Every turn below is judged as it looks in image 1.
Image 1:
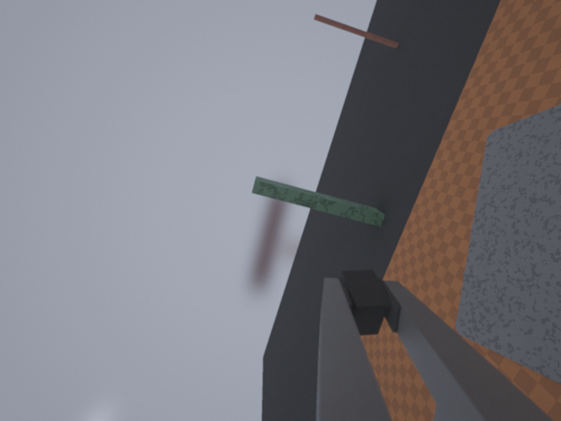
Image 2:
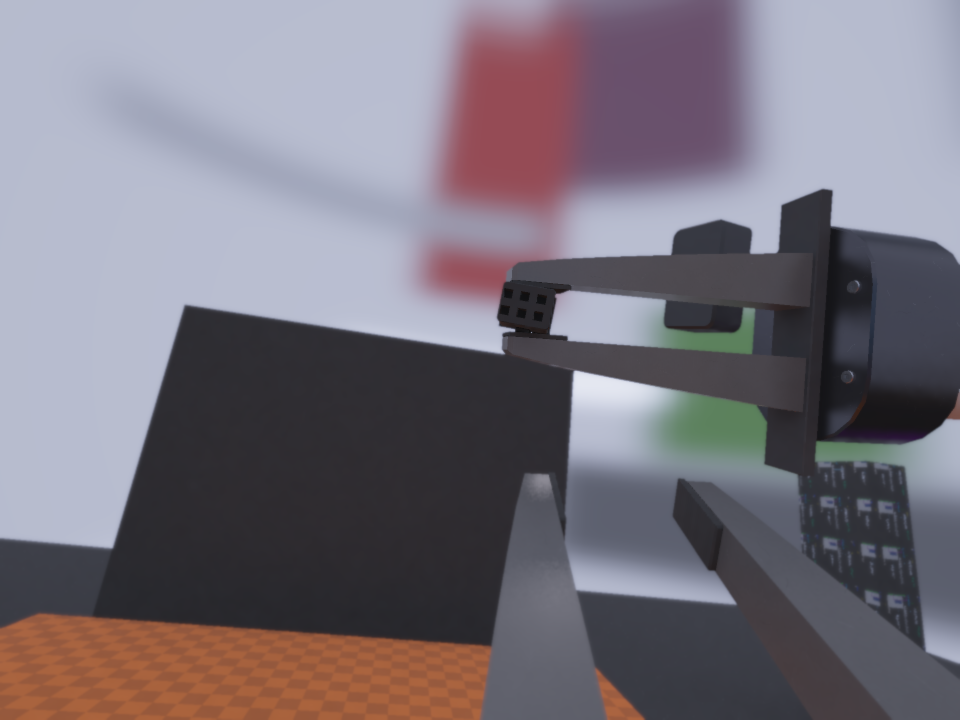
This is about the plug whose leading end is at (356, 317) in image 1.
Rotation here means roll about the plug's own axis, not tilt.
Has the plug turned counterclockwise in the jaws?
yes

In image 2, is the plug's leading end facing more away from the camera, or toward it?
toward

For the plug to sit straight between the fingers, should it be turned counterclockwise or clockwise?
clockwise
